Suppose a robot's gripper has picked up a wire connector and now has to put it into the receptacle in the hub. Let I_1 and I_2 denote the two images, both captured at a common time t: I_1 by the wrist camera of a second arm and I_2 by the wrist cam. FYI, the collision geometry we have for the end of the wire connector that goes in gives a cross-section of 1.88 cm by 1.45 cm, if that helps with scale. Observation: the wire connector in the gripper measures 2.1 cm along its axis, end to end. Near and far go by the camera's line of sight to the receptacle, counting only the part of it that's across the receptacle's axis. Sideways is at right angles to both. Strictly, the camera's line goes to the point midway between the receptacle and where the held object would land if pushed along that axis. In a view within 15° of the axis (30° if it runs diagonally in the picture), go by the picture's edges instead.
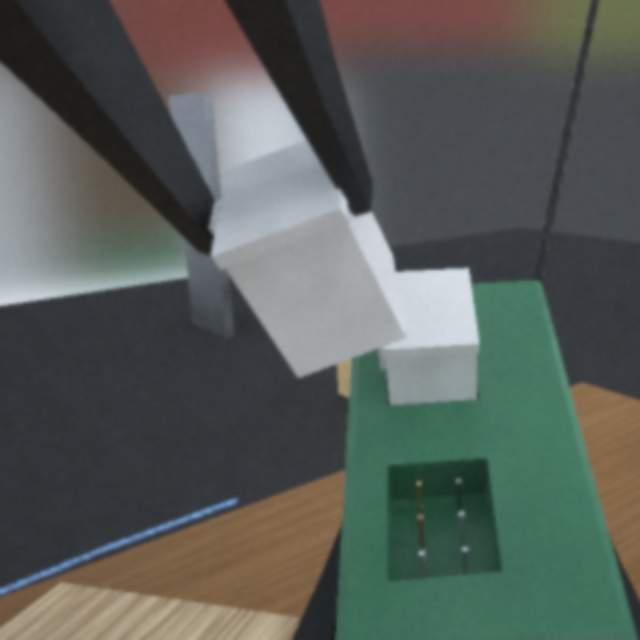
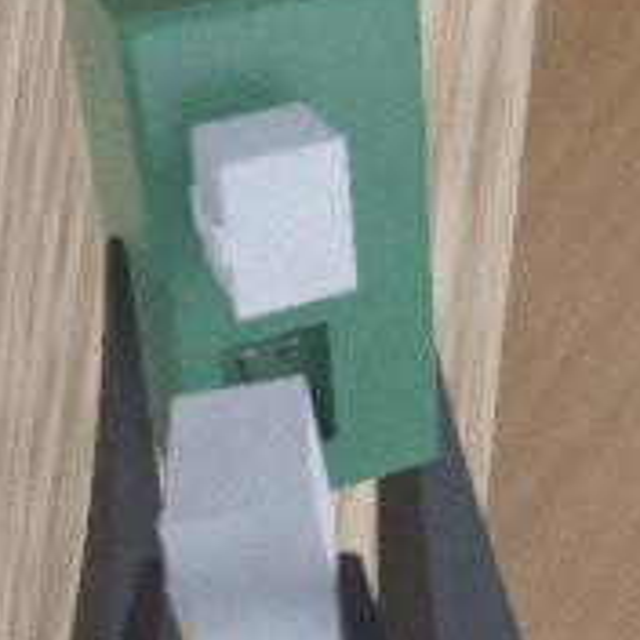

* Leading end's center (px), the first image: (349, 313)
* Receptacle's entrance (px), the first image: (441, 514)
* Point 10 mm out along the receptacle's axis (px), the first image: (439, 469)
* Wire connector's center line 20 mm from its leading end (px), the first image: (282, 193)
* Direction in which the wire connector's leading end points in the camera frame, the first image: [0.28, 0.73, 0.62]
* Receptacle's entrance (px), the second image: (280, 395)
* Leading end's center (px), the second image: (254, 451)
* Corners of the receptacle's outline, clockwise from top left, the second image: (218, 350), (327, 320), (338, 437), (234, 468)
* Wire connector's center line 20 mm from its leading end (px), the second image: (256, 585)
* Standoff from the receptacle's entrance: 26.5 mm
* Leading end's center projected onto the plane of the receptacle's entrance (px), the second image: (189, 330)
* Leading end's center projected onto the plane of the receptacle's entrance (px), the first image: (365, 445)

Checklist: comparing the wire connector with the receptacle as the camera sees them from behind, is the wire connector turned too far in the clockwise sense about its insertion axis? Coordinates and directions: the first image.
No

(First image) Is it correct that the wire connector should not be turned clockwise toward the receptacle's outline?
No

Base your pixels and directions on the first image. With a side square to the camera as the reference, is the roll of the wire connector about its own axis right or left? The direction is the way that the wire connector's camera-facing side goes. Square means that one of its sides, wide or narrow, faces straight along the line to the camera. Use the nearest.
Left

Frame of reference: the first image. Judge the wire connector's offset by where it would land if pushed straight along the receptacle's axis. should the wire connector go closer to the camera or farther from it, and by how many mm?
closer to the camera, 14.6 mm

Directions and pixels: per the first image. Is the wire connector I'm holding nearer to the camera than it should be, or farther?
It's farther than it should be.

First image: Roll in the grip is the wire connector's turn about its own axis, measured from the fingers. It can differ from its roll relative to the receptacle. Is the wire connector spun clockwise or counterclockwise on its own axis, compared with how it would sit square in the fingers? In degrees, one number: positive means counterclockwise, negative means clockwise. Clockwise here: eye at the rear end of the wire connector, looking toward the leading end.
10

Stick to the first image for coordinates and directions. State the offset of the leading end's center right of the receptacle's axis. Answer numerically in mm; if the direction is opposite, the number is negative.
-10.2

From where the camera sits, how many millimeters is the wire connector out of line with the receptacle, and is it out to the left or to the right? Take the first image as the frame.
10.2 mm, to the left

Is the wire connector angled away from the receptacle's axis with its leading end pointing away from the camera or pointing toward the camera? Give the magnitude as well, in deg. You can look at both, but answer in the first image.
0°
